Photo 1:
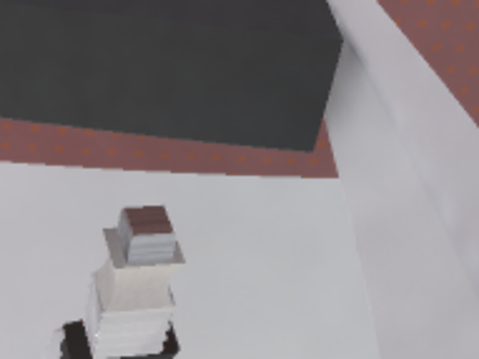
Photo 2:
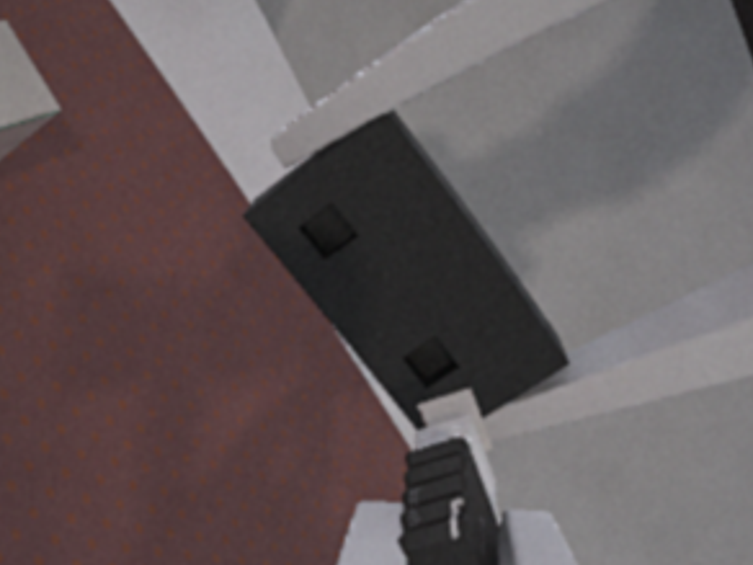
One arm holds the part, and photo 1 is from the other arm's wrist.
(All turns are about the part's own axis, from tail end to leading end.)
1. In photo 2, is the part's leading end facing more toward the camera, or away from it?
Away

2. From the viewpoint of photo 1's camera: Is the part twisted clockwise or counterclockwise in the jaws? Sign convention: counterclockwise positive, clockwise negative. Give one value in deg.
-24

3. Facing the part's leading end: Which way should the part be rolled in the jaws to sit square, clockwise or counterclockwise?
Counterclockwise

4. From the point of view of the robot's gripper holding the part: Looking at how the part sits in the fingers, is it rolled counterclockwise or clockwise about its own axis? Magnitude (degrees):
24° counterclockwise

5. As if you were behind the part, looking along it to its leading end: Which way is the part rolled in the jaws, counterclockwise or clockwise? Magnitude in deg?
24° counterclockwise
